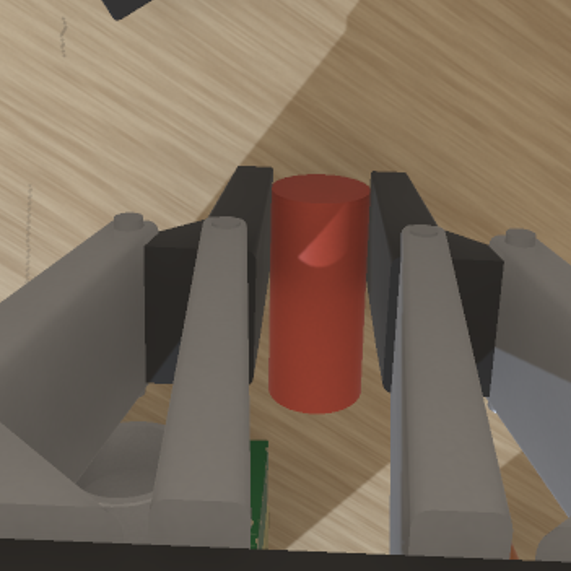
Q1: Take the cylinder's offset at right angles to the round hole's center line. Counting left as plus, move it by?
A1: 40.5 mm

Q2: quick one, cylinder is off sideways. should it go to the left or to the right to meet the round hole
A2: to the left

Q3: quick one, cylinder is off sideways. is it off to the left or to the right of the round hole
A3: to the right

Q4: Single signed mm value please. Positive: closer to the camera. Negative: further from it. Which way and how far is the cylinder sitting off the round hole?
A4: -3.3
